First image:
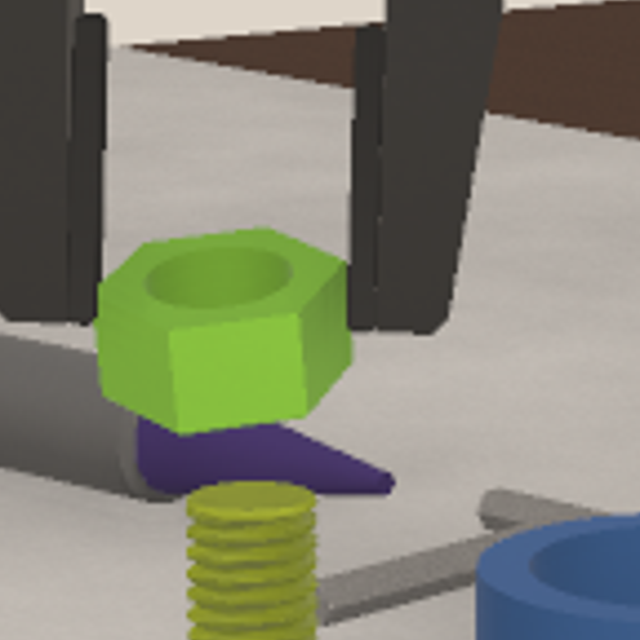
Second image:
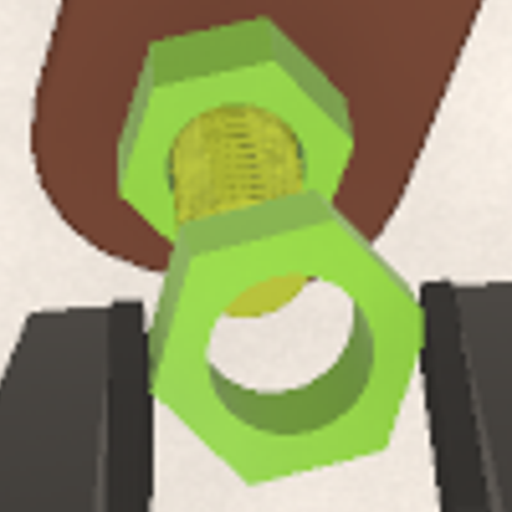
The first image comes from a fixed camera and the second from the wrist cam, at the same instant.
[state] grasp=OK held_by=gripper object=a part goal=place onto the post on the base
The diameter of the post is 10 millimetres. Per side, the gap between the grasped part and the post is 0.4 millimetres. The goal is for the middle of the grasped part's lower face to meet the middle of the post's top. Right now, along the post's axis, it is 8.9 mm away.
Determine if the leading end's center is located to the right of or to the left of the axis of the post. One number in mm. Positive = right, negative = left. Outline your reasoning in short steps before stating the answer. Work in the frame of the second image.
Leading end at (274, 316), post at (246, 262)
Gap along the axis ≈ 8.9 mm
Pushed straight on, it lands at (266, 251)
Its miss has a component of 21.2 px right
Scale that way ≈ 14.04 px/mm
Offset = 21.2 / 14.04 = 1.5 mm
=> 1.5

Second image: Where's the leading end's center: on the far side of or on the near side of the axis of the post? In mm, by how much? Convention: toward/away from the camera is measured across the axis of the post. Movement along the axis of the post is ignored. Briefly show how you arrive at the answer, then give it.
The second image: leading end at (274, 316), post at (246, 262)
The first image: leading end at (229, 381), post at (251, 495)
Let g be the gap along the axis, d the offset away from the second image's camera, and s the offset to the right in the second image
s ≈ 1.5 mm
In the second image it looks 3.9 mm out along the axis: 0.5 g + 0.87 d - 0.01 s = 3.9
In the first image it looks 8.5 mm out along the axis: 0.97 g + 0.24 d = 8.5
Solving: g = 8.9 mm, d = -0.6 mm
=> near side, 0.6 mm

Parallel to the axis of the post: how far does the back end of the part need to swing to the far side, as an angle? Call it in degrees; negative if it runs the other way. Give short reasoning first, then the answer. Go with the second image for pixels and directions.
Leading end at (274, 316)
10 mm back along its center line: (294, 363)
If it were straight, that would be at (284, 397)
The difference has a component of 30.2 px to the near side
At about 13.18 px/mm, that's 30.2 / 13.18 = 2.3 mm
Its back end leans asin(2.3 / 10) = 13° that way, so its leading end points to the far side
=> 13

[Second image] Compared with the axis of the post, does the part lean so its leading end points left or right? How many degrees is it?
left, 5°

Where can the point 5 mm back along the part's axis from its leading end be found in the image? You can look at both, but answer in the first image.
(223, 320)

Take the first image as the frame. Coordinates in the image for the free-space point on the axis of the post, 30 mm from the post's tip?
(247, 96)

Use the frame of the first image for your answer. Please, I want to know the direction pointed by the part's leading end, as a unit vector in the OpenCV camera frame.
[0.03, 0.90, 0.43]

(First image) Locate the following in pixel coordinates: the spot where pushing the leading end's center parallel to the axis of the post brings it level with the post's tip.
(230, 498)

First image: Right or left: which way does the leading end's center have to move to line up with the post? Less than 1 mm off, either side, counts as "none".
right

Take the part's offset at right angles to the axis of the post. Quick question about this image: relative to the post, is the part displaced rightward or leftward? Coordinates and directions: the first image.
It's displaced leftward.

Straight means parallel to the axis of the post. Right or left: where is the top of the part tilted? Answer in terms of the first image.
left

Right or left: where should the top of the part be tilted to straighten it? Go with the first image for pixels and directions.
right

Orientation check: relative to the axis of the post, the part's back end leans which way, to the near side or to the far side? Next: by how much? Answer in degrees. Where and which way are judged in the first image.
near side, 13°
